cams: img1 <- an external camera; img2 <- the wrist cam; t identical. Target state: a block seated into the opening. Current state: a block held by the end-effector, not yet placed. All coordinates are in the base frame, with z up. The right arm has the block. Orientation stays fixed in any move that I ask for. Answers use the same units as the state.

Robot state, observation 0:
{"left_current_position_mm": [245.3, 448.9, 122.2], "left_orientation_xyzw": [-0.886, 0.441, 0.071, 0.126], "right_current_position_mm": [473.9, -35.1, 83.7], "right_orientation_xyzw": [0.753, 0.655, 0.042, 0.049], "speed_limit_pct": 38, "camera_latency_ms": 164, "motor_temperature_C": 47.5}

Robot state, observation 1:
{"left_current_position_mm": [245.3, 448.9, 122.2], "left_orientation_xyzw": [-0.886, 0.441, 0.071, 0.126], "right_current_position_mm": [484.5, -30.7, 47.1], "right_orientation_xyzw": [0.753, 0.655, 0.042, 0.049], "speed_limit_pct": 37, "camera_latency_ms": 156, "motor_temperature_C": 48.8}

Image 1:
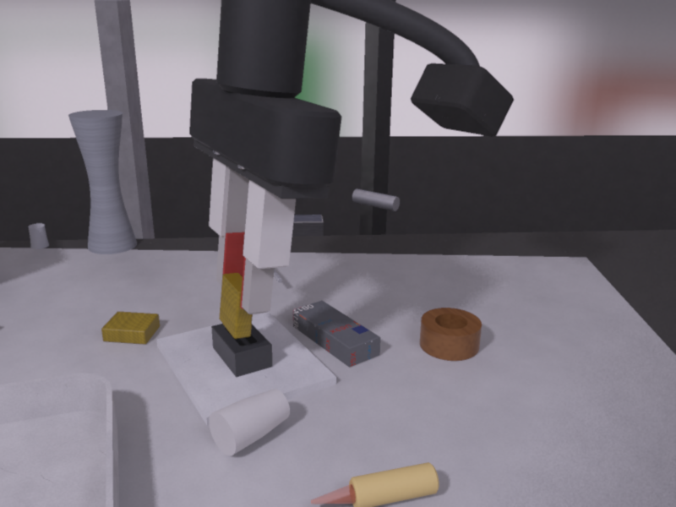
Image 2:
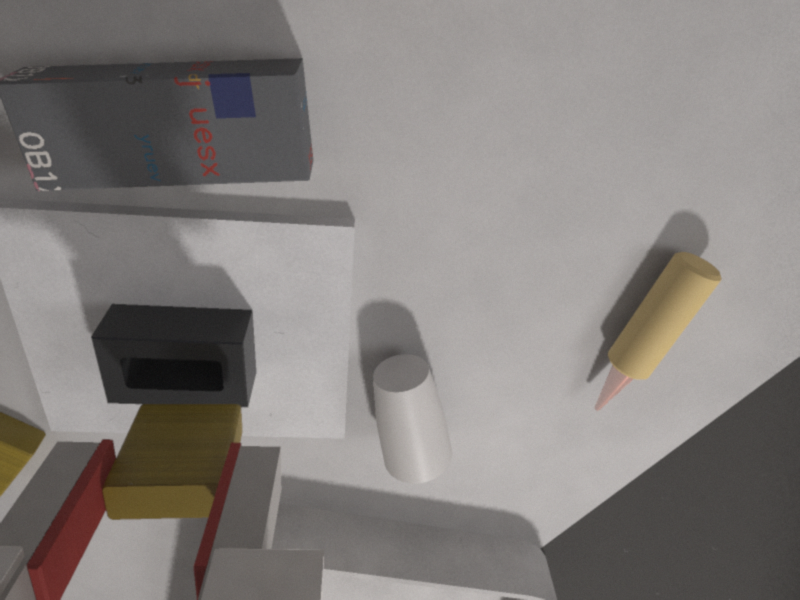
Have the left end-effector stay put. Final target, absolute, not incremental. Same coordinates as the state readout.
[245.3, 448.9, 122.2]

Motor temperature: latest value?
48.8 C
